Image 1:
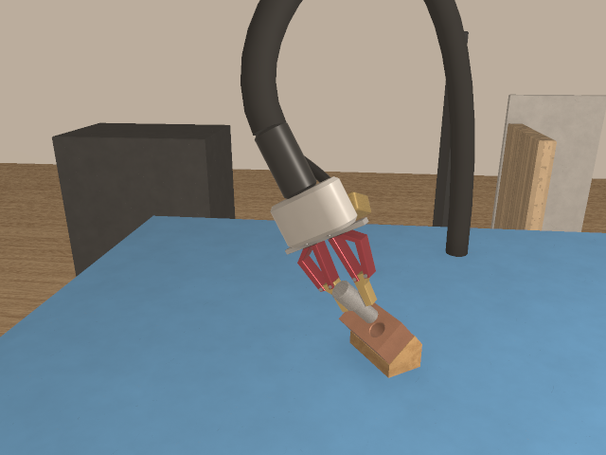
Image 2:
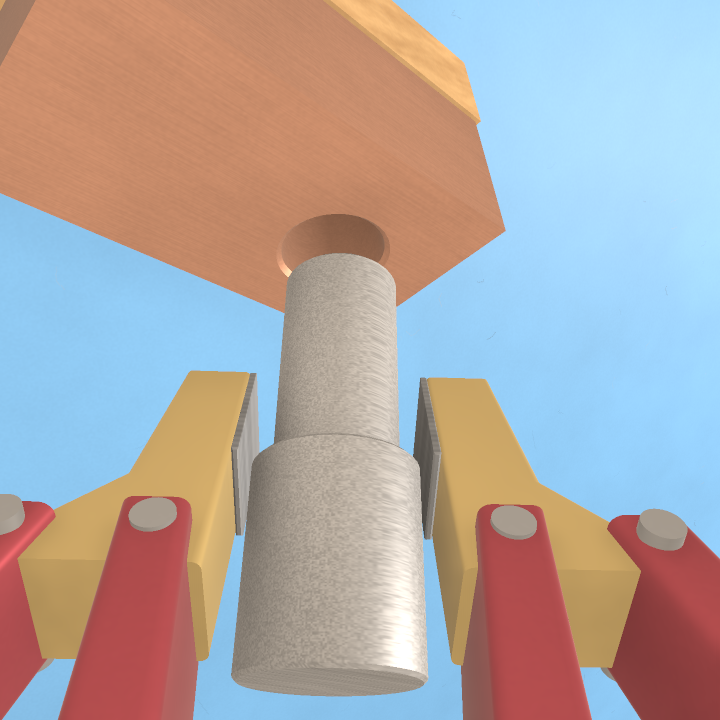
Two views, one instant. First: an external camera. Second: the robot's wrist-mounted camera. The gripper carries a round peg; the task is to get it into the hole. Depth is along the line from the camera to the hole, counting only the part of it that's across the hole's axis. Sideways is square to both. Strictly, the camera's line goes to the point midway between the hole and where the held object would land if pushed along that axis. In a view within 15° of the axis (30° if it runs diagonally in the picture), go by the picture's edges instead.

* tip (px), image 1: [372, 317]
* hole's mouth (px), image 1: [376, 329]
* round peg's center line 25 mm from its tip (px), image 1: [359, 306]
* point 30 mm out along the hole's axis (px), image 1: [364, 316]
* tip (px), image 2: [341, 284]
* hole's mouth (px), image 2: [333, 254]
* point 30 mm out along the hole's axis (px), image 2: [347, 391]
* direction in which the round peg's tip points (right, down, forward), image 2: [0.01, -0.84, 0.54]
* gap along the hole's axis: 14 mm
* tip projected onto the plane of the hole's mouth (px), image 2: [334, 222]
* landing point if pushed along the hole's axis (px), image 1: [377, 323]
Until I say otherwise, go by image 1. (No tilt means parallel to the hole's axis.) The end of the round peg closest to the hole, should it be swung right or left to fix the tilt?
It should be swung left.
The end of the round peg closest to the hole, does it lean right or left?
It leans right.
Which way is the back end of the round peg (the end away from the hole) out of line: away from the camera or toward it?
Away from the camera
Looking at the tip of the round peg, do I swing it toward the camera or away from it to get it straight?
Away
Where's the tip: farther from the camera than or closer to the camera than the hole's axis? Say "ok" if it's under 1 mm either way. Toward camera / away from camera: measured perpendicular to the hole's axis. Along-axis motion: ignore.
farther
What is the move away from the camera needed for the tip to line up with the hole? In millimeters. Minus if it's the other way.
-6
